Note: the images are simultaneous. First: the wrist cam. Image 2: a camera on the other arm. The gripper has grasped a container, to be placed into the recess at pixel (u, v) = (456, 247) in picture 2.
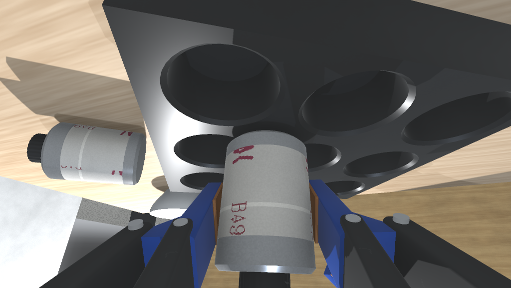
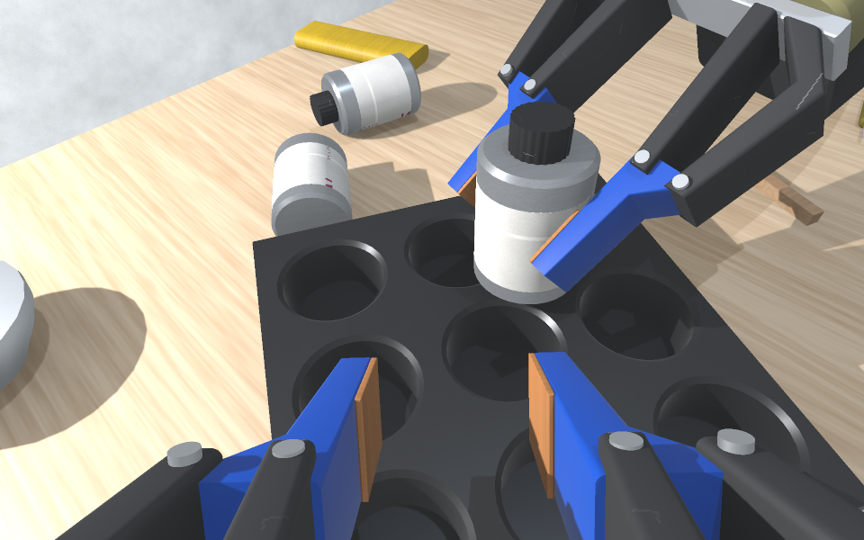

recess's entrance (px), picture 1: [215, 153]
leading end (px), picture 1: [266, 149]
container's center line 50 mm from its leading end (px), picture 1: [264, 250]
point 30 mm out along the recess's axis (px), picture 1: [211, 203]
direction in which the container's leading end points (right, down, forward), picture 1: [0.03, -0.87, 0.49]
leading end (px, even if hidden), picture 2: [524, 270]
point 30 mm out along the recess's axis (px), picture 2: [456, 196]
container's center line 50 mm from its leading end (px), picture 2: [536, 168]
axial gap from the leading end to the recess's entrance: 4.7 mm
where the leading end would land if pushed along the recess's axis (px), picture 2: [523, 277]
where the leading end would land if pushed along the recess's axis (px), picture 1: [265, 141]
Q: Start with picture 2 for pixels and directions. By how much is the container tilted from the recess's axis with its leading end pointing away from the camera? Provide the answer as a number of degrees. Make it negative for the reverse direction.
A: -3
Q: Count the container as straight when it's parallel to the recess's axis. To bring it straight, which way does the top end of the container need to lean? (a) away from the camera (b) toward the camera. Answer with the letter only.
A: b
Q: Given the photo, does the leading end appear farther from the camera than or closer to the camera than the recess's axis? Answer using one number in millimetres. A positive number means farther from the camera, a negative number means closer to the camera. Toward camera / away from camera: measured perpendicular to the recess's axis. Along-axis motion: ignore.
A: -15.9
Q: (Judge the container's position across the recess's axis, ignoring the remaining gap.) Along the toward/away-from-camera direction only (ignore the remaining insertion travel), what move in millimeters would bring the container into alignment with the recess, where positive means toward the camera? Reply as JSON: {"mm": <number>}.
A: {"mm": -15.9}
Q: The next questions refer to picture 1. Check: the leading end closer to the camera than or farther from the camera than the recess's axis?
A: closer
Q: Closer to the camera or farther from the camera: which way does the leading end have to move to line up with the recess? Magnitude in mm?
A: farther, 16.9 mm
